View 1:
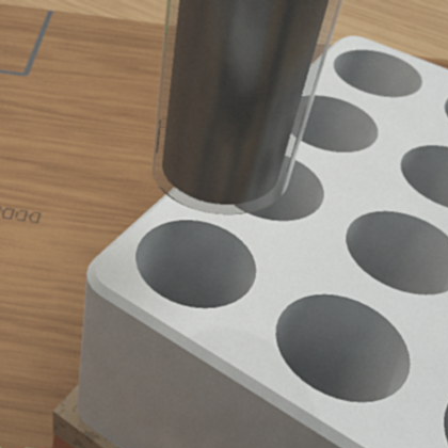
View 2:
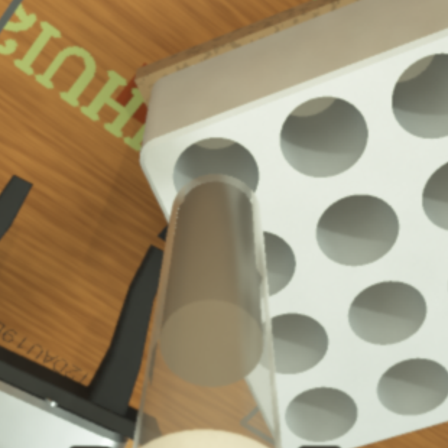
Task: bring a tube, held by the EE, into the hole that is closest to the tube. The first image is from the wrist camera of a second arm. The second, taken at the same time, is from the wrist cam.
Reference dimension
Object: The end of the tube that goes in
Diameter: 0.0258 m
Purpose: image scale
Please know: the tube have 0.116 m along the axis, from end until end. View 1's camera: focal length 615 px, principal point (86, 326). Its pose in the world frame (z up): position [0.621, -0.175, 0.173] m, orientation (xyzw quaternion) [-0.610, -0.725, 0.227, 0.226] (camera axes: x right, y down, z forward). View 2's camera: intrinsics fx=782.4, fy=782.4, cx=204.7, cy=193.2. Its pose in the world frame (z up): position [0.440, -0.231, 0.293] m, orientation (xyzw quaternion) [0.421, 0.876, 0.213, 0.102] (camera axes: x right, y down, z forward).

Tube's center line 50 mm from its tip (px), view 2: (212, 308)
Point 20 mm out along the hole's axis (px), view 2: (217, 207)
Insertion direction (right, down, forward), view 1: [-0.05, 0.60, 0.79]
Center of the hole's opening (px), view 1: (195, 261)
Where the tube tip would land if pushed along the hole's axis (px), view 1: (194, 261)
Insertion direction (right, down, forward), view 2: [0.00, -0.46, 0.89]
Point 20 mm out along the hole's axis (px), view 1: (215, 191)
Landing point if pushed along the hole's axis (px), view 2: (215, 176)
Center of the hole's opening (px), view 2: (216, 176)
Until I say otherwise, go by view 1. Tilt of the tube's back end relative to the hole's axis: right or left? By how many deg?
Left, 4 degrees
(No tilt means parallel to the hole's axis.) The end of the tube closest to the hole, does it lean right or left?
It leans right.
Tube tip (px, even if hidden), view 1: (218, 175)
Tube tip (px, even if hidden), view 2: (216, 214)
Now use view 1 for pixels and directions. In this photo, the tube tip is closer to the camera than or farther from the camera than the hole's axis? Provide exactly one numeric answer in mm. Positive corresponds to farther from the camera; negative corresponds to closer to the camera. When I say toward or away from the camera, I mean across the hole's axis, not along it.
-0.2
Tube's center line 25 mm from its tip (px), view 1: (243, 46)
